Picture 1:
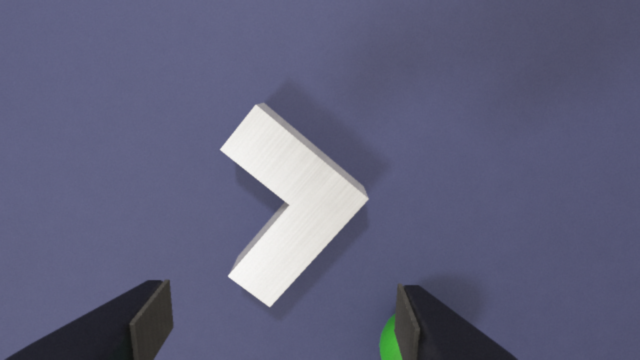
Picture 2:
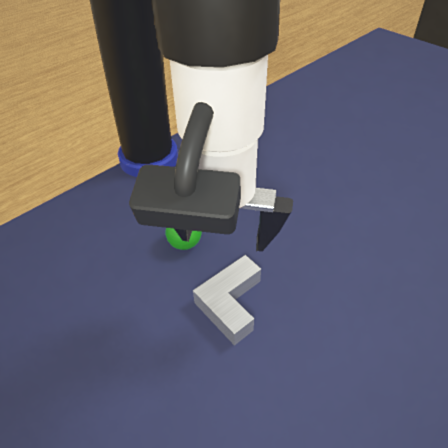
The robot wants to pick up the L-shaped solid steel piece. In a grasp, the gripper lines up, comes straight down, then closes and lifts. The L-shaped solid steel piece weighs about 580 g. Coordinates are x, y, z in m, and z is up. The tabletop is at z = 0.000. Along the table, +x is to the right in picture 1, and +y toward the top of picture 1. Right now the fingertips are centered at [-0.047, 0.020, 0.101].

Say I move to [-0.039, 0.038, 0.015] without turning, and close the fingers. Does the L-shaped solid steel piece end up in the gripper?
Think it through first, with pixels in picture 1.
Open fingertips: [251, 174] and [381, 176]
Their height above the table: 0.015 m
Way in: a finger hits the L-shaped solid steel piece at [247, 171].
Answer: No.
